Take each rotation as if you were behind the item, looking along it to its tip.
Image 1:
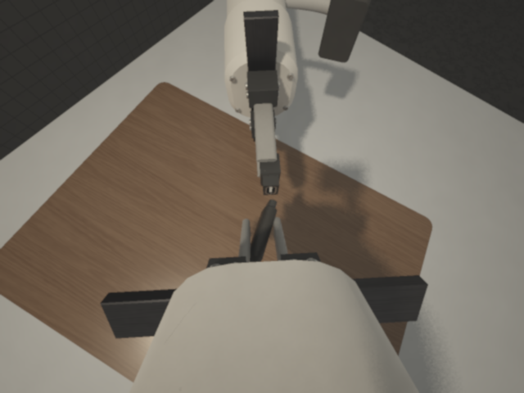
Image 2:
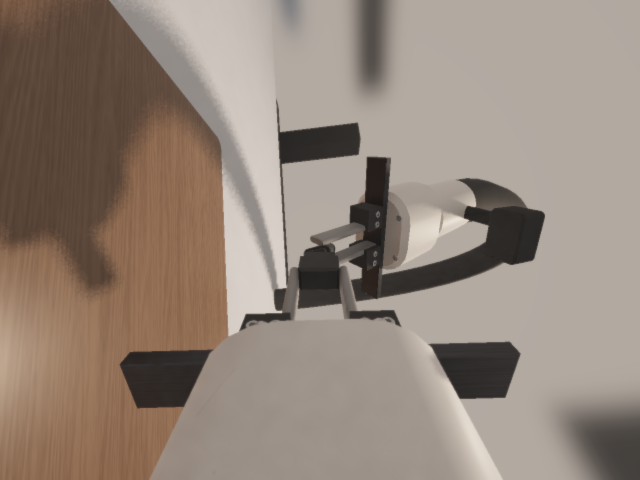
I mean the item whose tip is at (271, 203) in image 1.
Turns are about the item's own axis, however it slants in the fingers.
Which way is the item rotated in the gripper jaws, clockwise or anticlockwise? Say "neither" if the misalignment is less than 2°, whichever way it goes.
clockwise
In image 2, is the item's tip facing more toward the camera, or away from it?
toward
